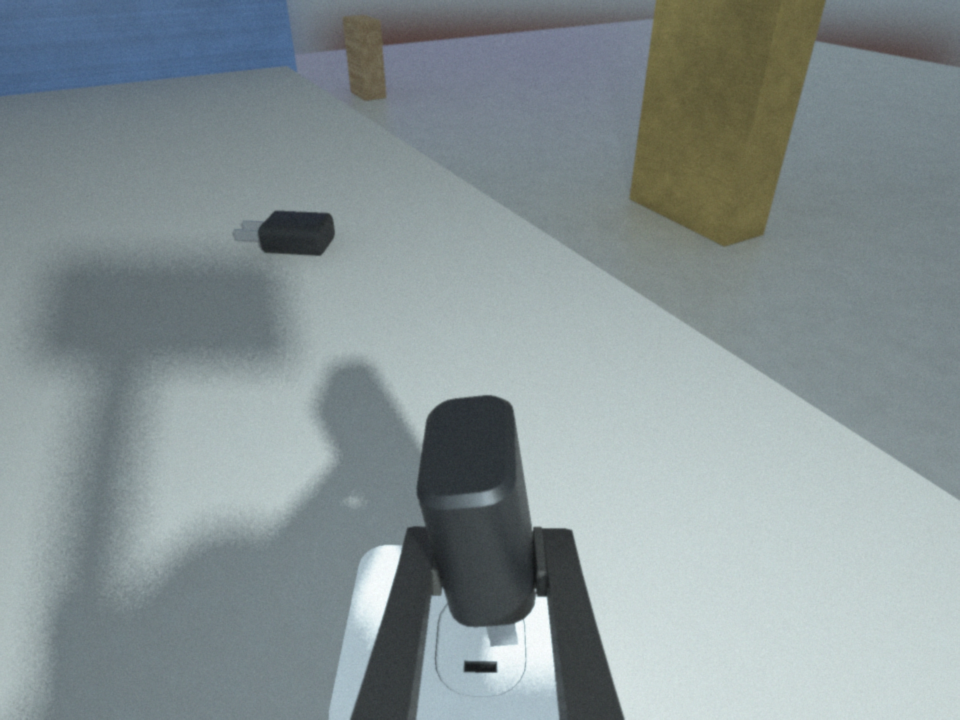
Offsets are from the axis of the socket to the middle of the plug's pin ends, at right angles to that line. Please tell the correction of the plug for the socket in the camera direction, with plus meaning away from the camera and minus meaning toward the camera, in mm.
-3.1 mm
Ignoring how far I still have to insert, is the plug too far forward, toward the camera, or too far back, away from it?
It's too far back.
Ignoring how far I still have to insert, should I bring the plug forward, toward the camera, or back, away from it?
I should bring it forward.
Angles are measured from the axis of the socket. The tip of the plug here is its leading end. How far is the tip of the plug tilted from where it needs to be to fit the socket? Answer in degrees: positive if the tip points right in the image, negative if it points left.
+9°
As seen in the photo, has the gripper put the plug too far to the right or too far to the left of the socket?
It has put it too far to the right.
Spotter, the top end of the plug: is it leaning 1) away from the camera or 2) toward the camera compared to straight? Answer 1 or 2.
1
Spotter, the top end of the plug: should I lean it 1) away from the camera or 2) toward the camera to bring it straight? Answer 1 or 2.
2
